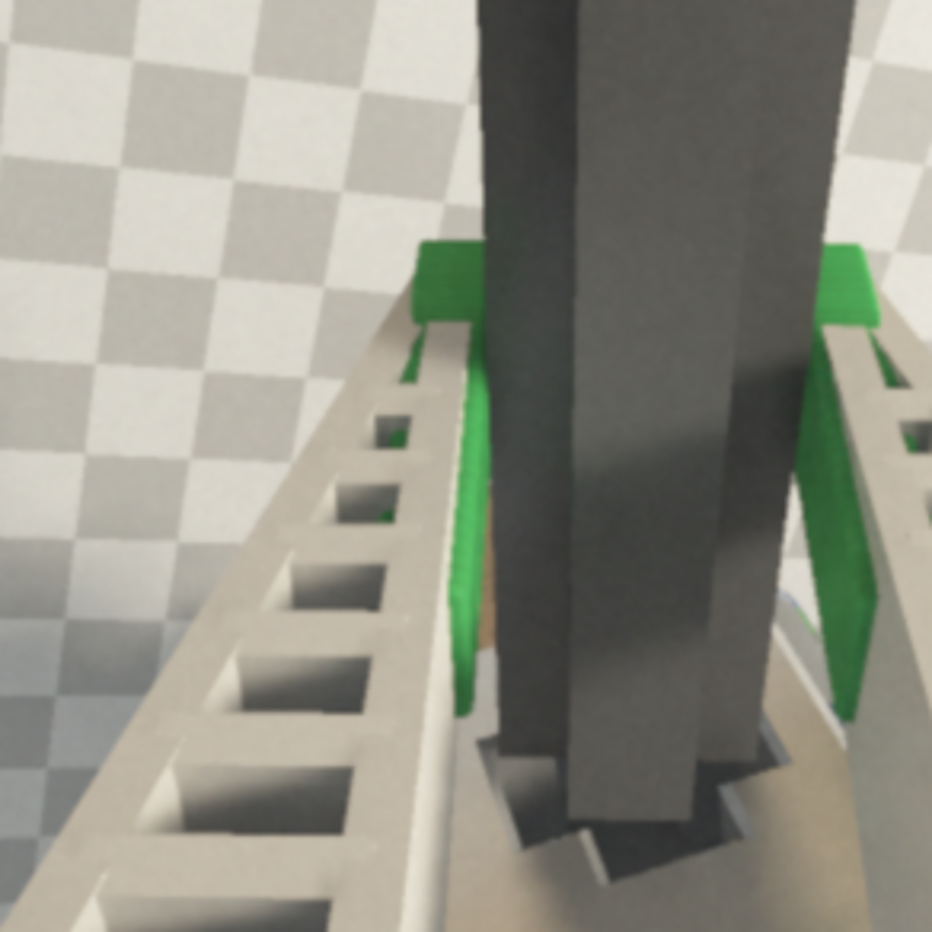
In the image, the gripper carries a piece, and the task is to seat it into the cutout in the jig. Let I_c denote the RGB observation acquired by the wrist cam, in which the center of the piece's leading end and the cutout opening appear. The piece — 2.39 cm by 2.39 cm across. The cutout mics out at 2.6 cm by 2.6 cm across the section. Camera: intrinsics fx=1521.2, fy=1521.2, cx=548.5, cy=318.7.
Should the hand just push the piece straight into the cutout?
No. Swing the piece's back end 7.1° left and 6.6° farther from the camera, pivoting on its tip. Roll it 17.2° counterclockwise, as seen from its back end. Then push it straight in.
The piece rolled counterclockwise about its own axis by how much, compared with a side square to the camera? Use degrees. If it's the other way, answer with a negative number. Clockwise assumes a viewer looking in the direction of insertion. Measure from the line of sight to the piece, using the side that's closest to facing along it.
3.8
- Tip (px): (625, 718)
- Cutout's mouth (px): (630, 751)
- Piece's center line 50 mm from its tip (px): (645, 300)
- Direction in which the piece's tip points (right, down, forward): [0.00, 0.80, 0.60]
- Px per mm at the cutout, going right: 10.2
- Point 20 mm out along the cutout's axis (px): (607, 596)
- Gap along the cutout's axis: 5 mm
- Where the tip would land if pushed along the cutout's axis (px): (629, 751)
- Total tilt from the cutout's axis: 9.6°
